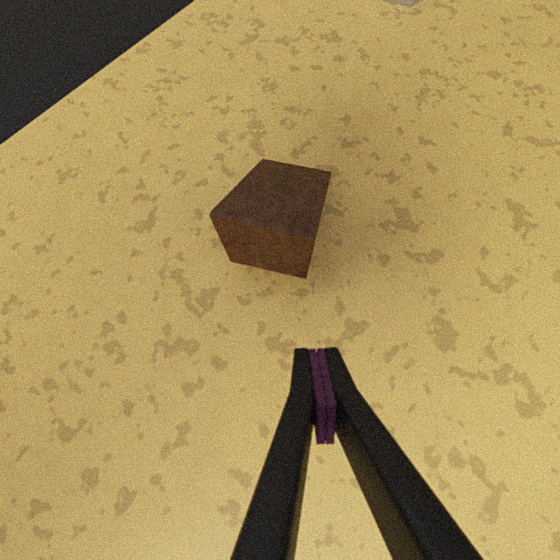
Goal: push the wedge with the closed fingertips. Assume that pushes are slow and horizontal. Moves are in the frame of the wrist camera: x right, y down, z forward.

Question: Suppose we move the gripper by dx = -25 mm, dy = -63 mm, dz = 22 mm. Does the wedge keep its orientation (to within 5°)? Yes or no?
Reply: No
